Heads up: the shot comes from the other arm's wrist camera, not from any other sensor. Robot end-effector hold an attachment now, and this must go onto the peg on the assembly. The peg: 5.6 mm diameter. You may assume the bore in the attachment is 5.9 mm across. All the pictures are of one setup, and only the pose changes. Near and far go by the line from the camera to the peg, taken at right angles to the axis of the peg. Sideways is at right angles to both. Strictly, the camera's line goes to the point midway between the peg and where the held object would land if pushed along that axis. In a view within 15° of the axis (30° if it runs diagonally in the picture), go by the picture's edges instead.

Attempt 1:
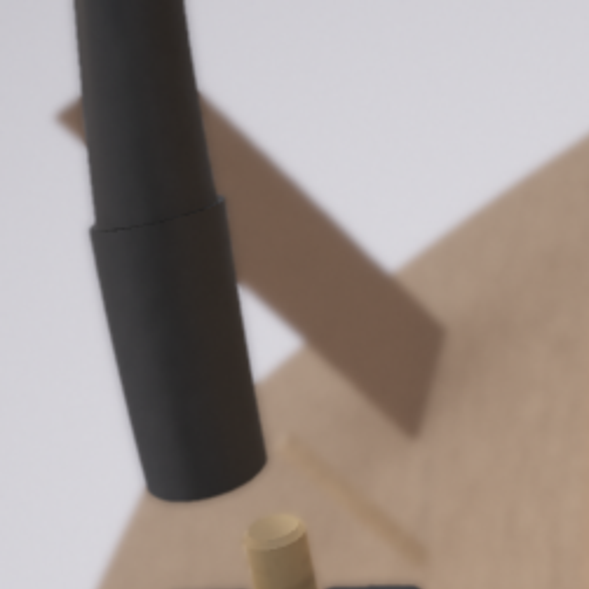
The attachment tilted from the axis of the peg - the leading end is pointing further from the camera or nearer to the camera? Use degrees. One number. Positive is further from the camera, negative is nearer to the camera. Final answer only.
0
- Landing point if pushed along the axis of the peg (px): (221, 533)

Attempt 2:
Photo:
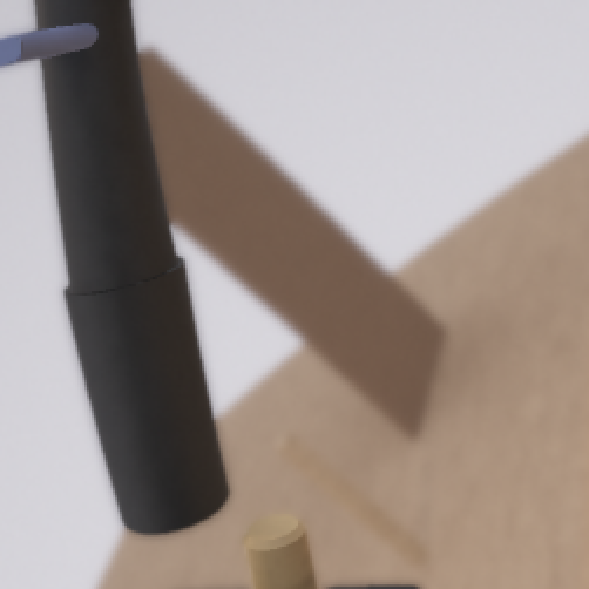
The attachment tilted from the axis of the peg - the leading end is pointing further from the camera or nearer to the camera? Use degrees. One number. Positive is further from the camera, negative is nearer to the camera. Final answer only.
0
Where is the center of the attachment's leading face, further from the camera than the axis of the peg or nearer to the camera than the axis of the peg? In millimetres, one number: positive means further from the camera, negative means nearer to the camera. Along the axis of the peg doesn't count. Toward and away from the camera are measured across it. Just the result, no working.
8.2
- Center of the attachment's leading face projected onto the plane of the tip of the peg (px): (176, 509)

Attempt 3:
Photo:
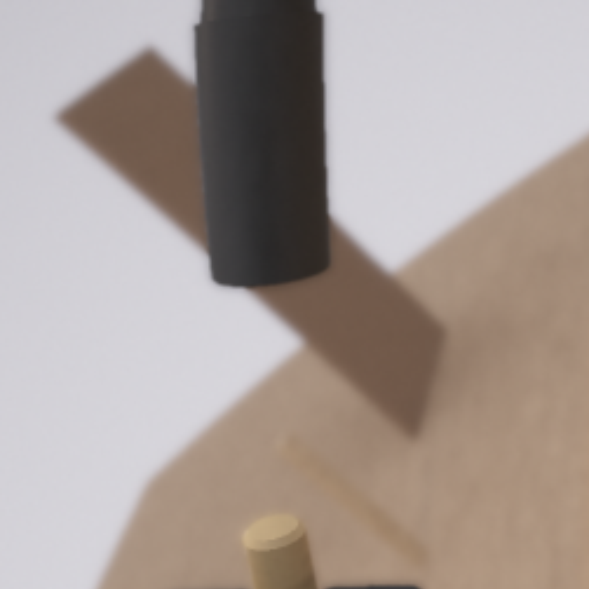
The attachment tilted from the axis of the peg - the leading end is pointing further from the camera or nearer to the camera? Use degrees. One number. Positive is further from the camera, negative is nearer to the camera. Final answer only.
-1
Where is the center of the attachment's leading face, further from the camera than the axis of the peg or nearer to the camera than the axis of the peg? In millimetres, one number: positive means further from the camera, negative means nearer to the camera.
9.7
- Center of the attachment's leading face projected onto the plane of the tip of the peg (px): (302, 470)

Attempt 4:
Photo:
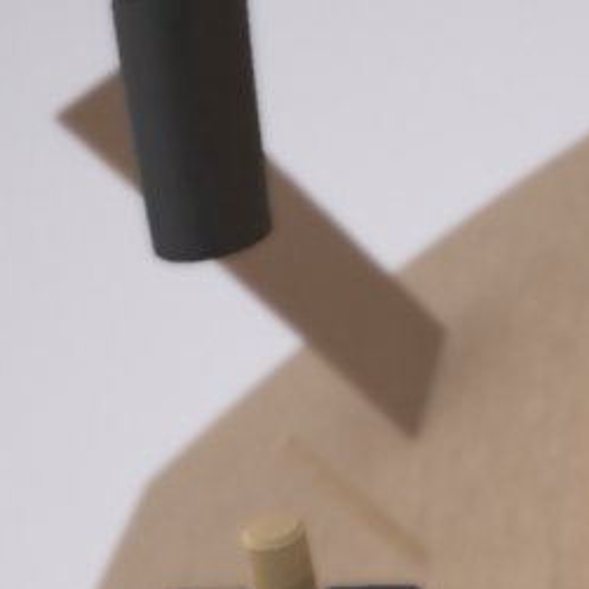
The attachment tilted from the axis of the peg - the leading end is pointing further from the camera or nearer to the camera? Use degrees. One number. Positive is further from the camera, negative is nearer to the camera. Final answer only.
9
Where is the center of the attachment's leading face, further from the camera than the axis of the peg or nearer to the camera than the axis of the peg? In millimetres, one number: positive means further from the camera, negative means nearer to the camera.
10.6
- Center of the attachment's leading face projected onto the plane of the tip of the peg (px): (255, 476)
